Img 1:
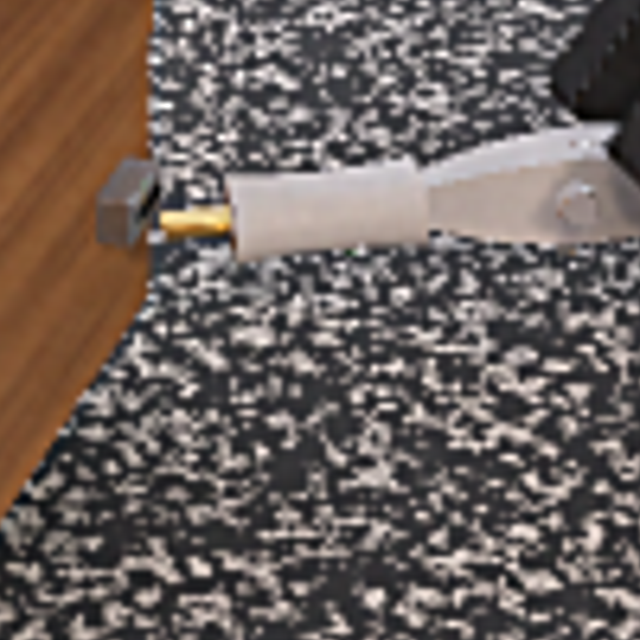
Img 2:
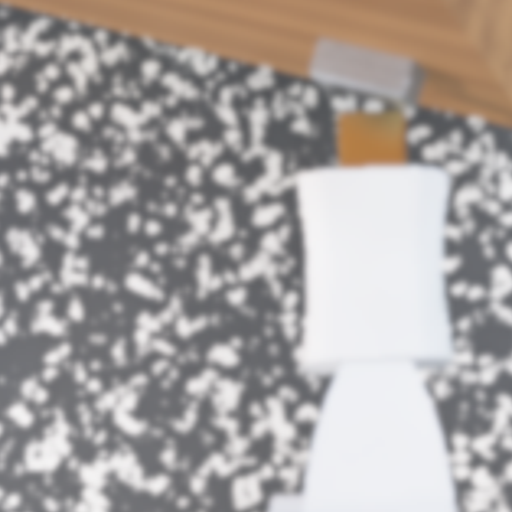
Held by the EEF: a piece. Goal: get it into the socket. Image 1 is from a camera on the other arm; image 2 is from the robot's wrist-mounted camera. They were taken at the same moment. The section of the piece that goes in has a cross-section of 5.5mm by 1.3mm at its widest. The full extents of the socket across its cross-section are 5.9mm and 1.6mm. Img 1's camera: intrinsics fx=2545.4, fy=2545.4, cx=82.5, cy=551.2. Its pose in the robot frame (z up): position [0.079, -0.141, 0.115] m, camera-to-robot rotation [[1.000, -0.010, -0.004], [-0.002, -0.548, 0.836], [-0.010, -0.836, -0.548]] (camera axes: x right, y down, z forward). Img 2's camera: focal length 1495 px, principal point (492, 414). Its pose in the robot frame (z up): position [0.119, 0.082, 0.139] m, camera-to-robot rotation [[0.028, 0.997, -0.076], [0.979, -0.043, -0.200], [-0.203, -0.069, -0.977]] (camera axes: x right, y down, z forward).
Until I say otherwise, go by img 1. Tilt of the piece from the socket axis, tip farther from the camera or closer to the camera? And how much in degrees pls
Closer, 16°

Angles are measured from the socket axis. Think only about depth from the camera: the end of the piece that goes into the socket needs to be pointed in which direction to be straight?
Away from the camera

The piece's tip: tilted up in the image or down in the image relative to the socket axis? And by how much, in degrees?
Down, 13°

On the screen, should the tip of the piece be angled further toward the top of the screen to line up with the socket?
Yes

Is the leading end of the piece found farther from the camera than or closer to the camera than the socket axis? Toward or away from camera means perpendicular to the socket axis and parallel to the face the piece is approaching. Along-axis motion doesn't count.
Farther
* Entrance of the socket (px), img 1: (148, 203)
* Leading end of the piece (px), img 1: (161, 227)
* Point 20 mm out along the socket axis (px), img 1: (389, 235)
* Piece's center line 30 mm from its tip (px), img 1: (526, 189)
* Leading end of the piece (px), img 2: (371, 113)
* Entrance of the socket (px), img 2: (362, 93)
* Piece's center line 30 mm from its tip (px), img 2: (381, 475)
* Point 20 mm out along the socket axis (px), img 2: (292, 330)
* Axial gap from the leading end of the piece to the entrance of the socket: 1.0 mm
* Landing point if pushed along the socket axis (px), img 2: (374, 102)
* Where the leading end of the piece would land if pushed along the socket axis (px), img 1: (150, 225)
